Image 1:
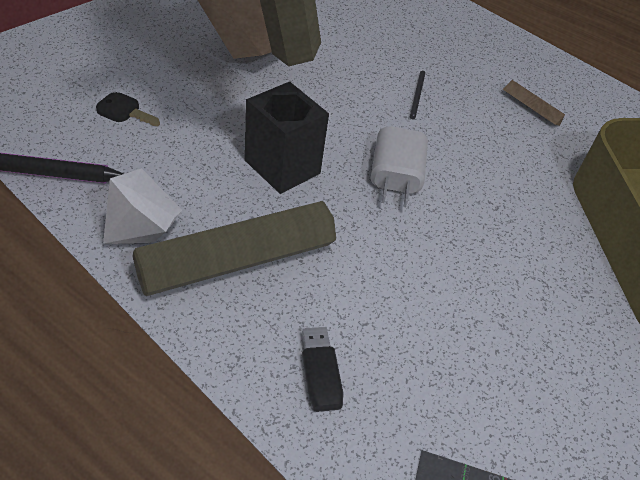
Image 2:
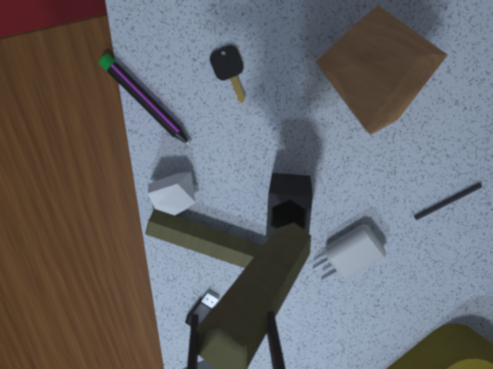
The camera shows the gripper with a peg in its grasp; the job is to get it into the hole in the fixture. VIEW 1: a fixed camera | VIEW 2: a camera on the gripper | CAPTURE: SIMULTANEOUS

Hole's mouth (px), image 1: (287, 106)
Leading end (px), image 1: (297, 49)
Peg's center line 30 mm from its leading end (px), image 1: (288, 3)
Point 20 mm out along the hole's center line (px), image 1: (290, 75)
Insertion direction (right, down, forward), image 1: [-0.10, 0.65, 0.76]
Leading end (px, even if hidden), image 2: (293, 240)
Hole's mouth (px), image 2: (288, 217)
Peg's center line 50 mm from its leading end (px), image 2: (265, 282)
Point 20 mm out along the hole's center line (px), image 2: (288, 230)
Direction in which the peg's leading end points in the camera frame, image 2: [0.39, -0.32, 0.86]
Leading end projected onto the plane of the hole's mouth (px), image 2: (293, 217)
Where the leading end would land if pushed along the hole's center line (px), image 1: (292, 103)
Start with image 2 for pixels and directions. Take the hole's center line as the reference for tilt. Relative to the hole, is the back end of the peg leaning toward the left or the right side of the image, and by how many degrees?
Toward the left side, 17 degrees
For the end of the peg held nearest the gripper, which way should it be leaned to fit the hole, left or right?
right
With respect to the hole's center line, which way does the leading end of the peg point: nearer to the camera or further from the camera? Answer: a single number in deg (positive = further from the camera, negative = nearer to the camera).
0
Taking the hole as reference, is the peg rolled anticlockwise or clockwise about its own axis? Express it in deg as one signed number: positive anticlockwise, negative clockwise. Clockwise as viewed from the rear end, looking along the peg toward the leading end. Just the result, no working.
+1
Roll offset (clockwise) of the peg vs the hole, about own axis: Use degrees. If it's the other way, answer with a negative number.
-1
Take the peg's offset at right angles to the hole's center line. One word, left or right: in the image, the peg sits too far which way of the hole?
right
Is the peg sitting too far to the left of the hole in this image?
No
